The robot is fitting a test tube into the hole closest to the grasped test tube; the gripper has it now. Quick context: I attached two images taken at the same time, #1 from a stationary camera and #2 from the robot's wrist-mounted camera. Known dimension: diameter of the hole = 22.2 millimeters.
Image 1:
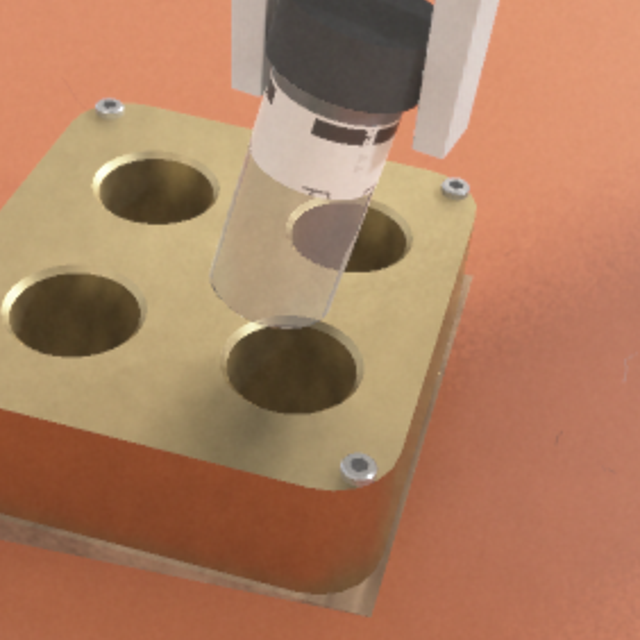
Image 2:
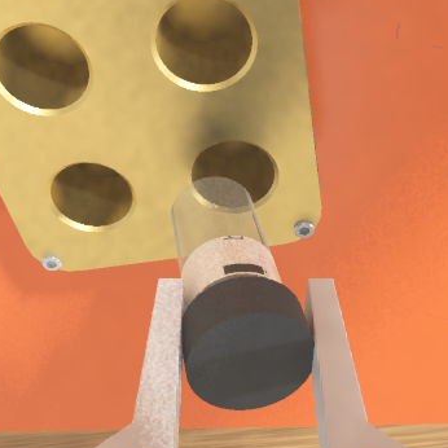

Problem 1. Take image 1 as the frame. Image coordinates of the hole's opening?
(292, 362)
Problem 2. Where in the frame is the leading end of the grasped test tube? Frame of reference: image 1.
(269, 291)
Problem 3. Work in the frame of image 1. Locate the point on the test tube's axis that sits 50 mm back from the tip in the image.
(359, 27)
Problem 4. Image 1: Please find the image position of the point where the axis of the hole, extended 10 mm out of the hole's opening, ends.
(297, 318)
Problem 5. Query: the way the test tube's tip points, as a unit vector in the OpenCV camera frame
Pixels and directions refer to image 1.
[-0.32, 0.80, 0.52]
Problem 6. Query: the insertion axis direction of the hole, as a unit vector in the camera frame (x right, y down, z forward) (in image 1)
[-0.13, 0.79, 0.59]
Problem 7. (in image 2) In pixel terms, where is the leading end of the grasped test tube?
(211, 210)
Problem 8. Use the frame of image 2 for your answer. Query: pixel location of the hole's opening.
(232, 178)
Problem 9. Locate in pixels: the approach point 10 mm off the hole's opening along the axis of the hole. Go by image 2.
(233, 202)
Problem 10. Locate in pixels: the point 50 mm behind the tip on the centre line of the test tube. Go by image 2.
(248, 350)
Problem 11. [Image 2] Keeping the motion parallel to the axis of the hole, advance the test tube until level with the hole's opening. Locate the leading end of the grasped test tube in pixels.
(212, 178)
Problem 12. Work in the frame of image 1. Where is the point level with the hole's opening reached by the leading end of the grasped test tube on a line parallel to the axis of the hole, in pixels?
(264, 351)
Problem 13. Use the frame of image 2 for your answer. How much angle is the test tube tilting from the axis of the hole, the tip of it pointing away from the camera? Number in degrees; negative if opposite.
8
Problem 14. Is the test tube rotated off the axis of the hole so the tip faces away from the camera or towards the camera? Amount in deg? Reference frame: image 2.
away, 8°
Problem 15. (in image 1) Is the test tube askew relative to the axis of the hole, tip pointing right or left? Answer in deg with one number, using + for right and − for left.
-11
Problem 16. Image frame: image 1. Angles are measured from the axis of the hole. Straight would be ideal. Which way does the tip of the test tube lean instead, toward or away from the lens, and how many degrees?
Toward the lens, 3°
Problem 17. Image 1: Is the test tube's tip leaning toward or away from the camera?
It's leaning toward the camera.
